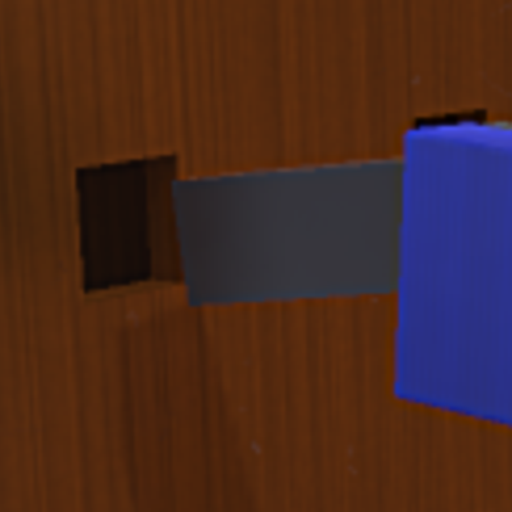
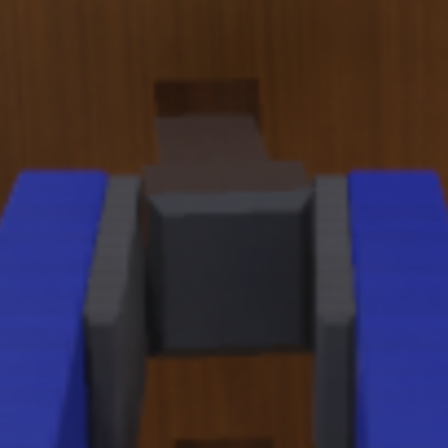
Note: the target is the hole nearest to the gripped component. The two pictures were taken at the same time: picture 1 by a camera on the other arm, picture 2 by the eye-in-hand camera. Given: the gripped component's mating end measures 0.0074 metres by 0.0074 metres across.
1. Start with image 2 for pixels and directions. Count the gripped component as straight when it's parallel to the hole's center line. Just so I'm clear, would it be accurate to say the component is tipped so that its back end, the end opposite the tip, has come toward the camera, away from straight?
Yes
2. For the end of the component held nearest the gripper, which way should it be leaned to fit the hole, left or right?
left
